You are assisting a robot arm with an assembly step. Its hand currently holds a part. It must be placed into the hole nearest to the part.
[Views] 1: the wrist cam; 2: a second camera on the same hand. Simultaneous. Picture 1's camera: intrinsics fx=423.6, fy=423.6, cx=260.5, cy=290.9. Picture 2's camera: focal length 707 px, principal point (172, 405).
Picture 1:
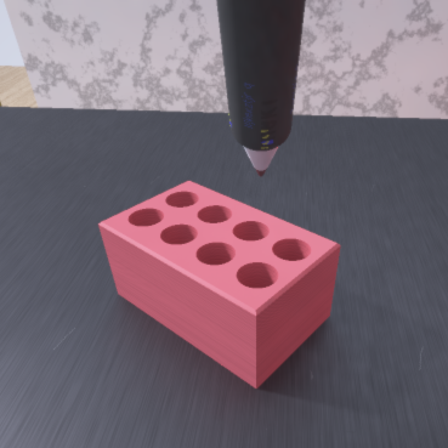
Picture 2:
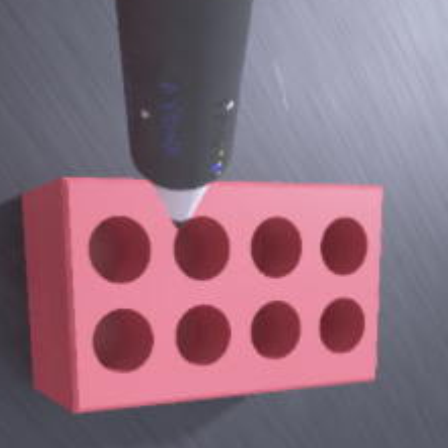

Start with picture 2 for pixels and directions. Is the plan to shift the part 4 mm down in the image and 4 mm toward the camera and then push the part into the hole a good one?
No. That move goes the wrong way. Swing the part's back end 28° down in the image and 22° away from the camera, pivoting on its leading end. Shift the part 4 mm down in the image and 4 mm away from the camera. Then push it straight in.
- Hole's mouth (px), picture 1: (257, 274)
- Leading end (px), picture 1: (261, 174)
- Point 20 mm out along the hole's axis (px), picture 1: (257, 232)
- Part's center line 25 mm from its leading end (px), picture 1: (261, 125)
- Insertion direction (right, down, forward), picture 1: [0.00, 0.76, 0.65]
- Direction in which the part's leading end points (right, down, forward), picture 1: [0.00, 0.25, 0.97]
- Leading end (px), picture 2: (179, 226)
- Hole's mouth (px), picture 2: (120, 250)
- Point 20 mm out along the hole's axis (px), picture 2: (150, 248)
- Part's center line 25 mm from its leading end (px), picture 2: (181, 147)
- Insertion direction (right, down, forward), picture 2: [-0.41, -0.18, 0.90]
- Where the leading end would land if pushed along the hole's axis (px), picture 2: (102, 235)
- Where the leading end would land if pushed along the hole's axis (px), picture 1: (260, 283)
